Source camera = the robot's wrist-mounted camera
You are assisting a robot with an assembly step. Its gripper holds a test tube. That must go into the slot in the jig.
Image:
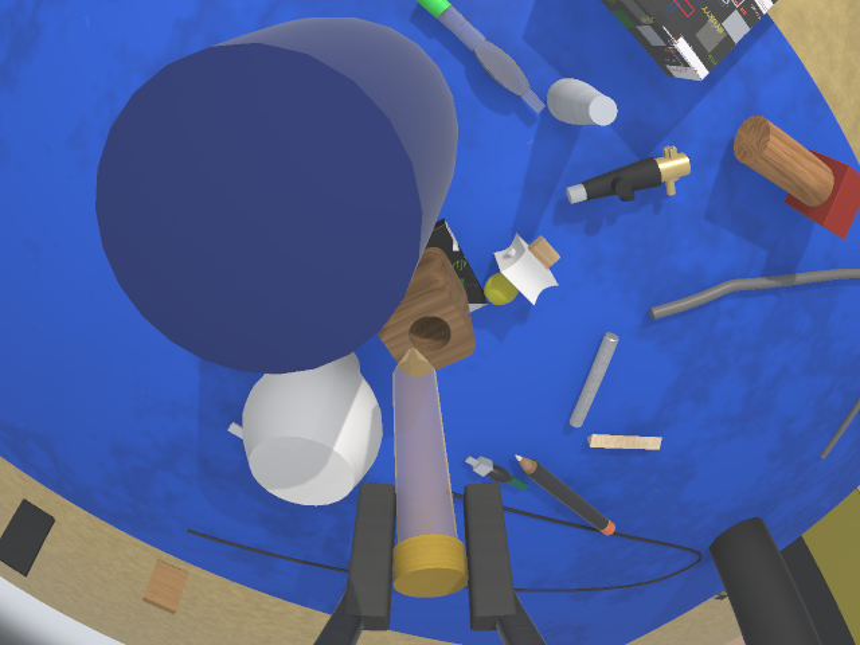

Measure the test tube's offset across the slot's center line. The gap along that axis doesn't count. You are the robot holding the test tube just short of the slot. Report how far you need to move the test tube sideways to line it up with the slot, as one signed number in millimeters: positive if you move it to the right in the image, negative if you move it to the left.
+6.8 mm
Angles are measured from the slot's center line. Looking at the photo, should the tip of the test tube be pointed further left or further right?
It should be pointed further right.
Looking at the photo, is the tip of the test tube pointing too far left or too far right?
It's pointing too far left.
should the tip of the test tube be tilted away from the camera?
yes
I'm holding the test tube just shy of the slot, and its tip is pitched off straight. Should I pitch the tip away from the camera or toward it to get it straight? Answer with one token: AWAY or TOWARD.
AWAY
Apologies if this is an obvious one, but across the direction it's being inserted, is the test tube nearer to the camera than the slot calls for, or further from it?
further
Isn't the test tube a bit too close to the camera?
No
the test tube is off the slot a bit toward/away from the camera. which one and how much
away, 4.5 mm
